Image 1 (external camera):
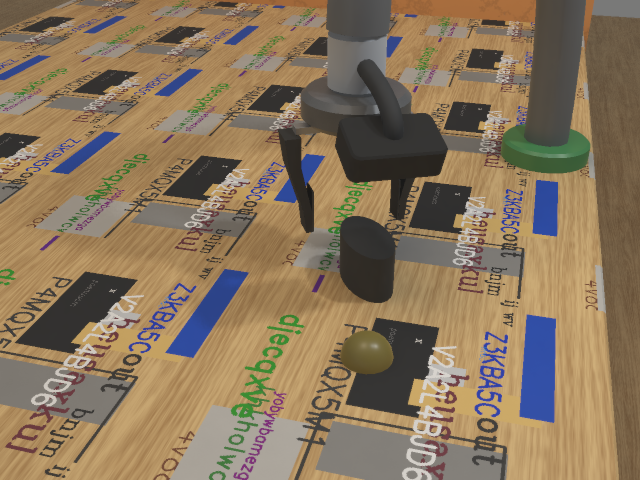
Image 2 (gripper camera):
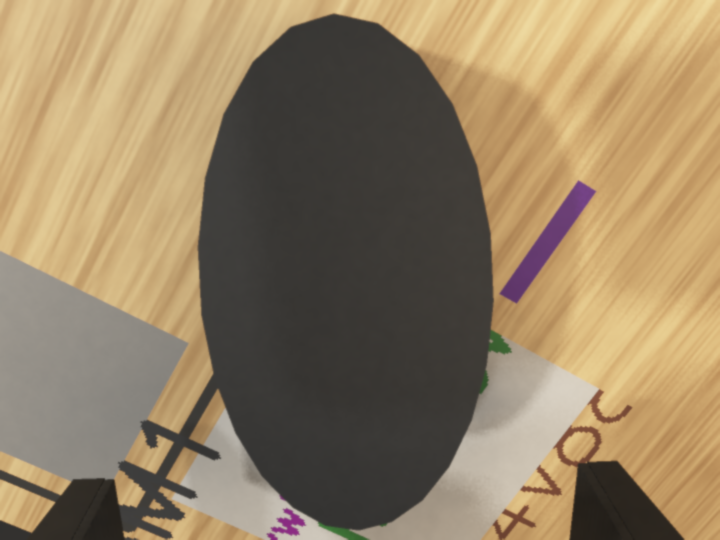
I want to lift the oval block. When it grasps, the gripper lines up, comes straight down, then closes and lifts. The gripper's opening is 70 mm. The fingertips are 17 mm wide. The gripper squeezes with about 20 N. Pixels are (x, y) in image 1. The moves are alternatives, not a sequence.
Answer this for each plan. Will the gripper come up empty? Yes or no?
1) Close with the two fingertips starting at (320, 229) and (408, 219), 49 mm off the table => Yes
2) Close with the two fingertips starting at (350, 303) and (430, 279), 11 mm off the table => Yes
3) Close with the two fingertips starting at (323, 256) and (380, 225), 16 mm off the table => Yes
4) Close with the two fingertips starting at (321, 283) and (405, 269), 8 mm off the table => No
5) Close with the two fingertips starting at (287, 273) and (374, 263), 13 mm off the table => Yes
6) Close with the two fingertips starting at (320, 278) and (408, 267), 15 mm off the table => No
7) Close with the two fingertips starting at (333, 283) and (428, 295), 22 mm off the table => Yes
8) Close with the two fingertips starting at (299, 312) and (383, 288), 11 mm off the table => Yes
